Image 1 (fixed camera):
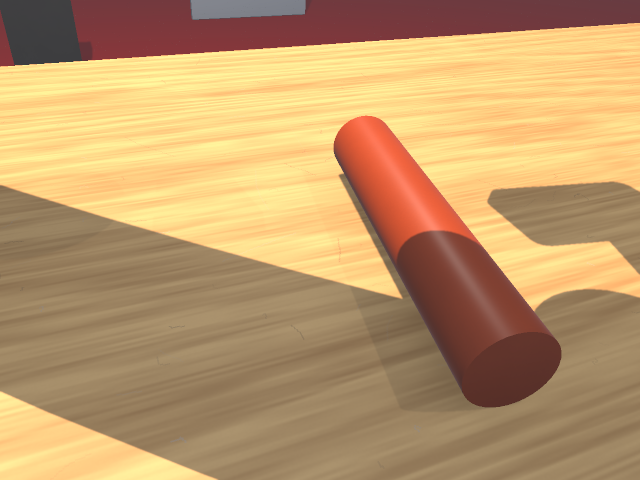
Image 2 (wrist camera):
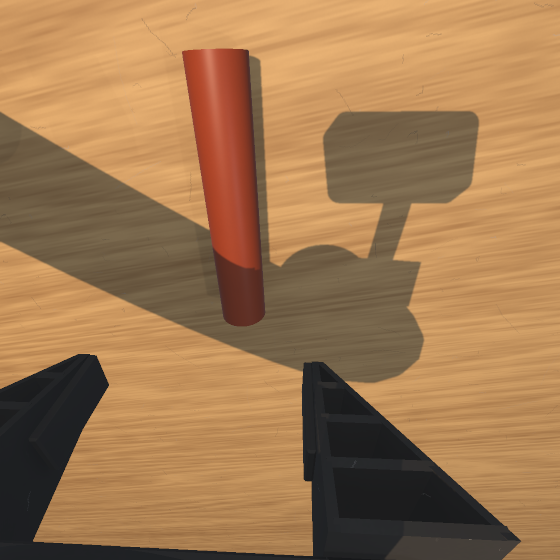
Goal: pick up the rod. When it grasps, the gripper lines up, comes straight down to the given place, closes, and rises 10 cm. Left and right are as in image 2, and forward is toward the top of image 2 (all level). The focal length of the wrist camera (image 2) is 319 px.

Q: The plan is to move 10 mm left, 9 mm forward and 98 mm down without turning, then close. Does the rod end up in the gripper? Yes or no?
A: No
